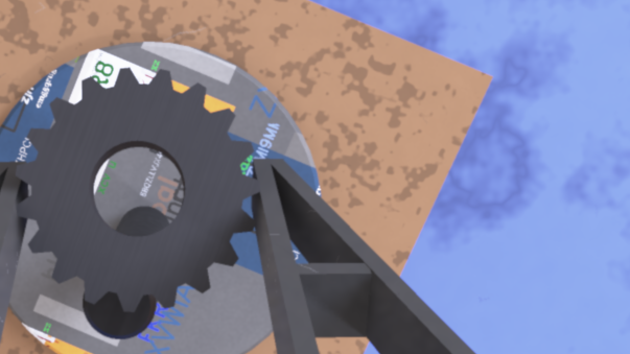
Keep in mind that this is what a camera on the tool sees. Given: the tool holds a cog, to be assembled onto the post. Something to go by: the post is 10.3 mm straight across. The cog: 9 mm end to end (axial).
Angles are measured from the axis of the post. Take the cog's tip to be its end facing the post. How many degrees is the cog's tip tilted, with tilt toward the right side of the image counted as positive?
-3°

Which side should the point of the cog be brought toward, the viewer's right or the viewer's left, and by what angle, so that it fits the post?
The viewer's right, 3°

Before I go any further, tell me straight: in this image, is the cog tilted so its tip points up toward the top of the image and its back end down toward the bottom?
No

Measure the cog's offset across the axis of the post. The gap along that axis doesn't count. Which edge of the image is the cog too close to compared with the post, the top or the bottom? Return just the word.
top

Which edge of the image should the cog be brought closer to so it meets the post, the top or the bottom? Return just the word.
bottom

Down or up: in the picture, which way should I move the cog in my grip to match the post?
down

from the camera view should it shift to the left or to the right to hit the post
to the left
